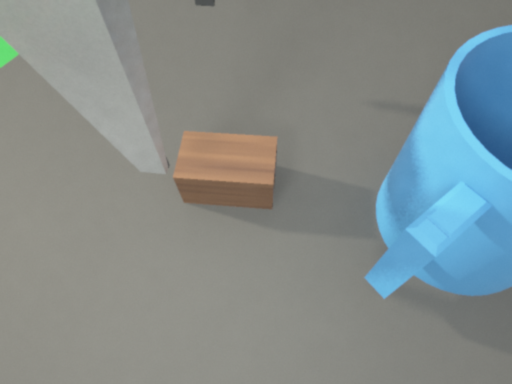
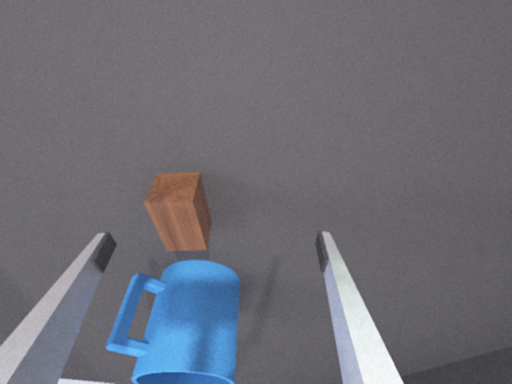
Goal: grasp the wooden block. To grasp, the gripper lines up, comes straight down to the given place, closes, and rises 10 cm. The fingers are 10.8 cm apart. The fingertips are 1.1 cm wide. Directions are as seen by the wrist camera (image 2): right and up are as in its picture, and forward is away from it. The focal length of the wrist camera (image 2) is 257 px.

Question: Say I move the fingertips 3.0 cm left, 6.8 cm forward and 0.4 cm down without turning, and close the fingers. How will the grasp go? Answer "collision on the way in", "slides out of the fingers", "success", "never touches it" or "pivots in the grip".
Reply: success
